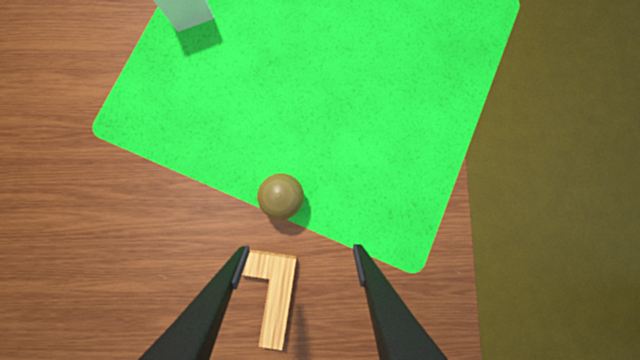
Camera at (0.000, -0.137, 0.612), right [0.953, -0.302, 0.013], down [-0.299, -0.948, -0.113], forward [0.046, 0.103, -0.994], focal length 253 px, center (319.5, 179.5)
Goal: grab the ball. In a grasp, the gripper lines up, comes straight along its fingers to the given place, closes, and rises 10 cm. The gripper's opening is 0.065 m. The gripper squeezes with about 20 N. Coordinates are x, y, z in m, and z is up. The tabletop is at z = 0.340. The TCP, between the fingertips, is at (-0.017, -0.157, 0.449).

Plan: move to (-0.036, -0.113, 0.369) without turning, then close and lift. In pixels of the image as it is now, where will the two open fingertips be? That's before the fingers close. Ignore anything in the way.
(240, 196) and (307, 195)

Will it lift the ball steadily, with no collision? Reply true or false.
true
